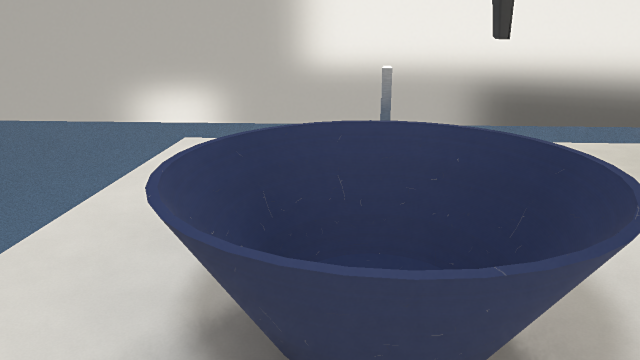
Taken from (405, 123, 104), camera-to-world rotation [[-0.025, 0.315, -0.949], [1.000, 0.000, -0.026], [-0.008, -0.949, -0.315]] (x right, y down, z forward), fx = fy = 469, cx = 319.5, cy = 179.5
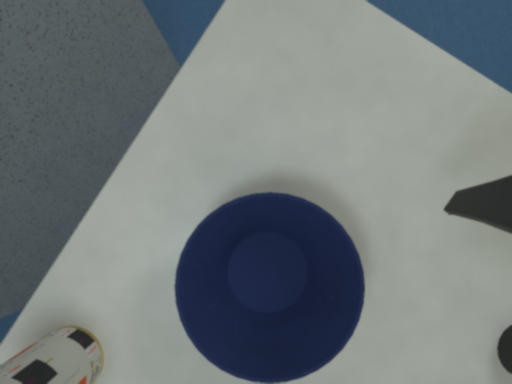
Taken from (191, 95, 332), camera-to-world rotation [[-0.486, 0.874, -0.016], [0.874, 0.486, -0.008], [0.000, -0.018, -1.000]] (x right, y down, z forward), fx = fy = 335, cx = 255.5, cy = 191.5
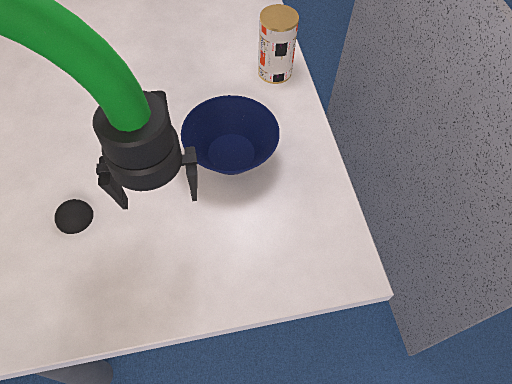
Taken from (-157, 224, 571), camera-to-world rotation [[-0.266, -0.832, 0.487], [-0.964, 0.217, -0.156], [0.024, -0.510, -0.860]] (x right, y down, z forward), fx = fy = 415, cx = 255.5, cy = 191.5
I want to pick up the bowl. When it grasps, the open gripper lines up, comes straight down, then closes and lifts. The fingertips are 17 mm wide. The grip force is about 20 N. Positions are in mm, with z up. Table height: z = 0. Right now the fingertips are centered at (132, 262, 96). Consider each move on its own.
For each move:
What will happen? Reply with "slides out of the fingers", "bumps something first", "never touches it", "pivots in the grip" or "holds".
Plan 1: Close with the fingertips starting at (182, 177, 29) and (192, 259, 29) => bumps something first
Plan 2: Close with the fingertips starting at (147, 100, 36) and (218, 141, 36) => pivots in the grip
